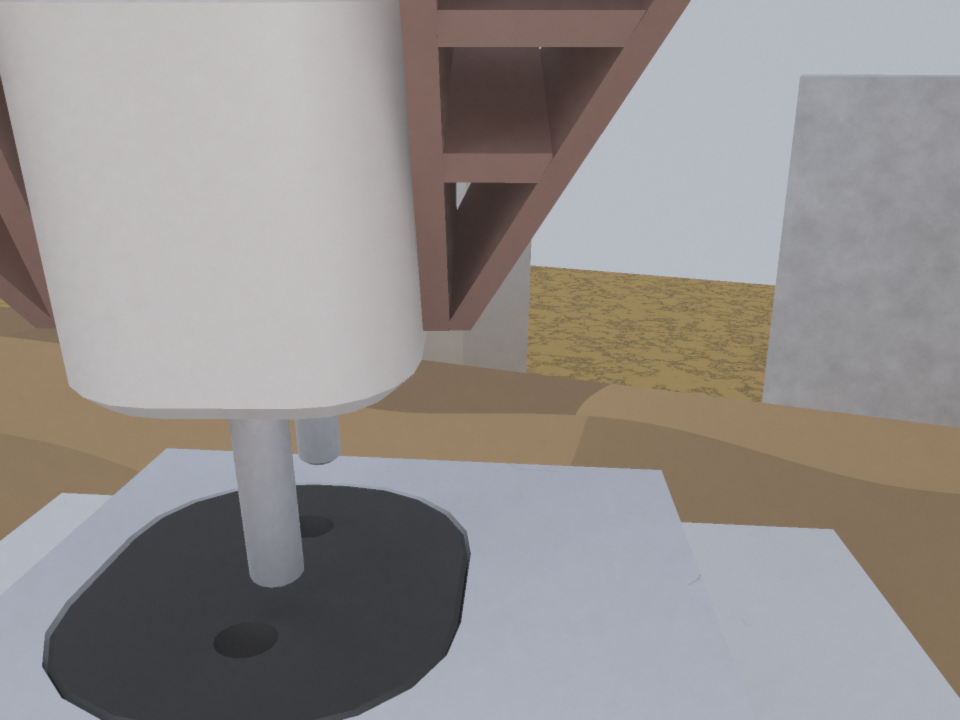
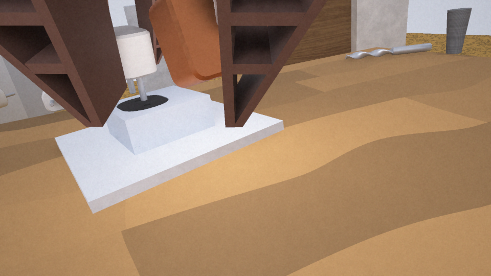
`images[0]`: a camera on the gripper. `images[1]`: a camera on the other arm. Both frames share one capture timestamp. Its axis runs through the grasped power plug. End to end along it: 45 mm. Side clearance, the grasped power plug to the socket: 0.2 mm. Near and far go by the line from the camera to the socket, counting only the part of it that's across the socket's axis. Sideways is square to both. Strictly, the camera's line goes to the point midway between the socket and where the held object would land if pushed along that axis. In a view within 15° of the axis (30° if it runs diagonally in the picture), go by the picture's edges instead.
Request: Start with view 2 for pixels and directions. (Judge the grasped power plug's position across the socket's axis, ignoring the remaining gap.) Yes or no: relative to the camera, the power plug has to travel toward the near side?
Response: Yes
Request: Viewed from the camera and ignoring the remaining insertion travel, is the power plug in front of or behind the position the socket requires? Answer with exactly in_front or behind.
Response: behind
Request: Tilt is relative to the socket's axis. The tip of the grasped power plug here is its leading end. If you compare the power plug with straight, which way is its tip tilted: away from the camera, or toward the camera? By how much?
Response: Away from the camera, 8.7 degrees
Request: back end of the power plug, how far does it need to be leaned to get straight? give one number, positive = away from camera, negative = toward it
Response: +8.7°
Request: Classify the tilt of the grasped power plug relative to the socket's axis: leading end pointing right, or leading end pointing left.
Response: Left
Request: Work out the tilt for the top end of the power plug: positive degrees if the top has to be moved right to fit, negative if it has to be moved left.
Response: -1.6°
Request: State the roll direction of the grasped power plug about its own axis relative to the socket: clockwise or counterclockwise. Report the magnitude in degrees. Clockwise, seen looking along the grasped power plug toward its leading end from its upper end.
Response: Counterclockwise, 2.7°
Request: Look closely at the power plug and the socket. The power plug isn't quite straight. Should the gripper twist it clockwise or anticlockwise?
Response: clockwise
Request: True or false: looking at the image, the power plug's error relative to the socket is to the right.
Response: False
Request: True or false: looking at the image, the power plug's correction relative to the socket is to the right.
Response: True
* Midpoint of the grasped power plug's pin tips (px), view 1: (301, 509)
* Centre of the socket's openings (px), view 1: (281, 575)
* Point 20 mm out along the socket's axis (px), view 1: (271, 353)
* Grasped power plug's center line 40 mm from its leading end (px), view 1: (254, 51)
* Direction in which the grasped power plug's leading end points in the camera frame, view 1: [0.00, 0.91, 0.41]
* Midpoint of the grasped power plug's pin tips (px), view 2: (138, 96)
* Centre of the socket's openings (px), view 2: (142, 102)
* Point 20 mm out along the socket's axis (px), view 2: (134, 74)
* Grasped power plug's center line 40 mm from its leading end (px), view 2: (124, 38)
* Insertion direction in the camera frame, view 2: [0.13, 0.91, 0.39]
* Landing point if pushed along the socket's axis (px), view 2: (139, 101)
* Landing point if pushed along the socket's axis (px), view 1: (302, 543)
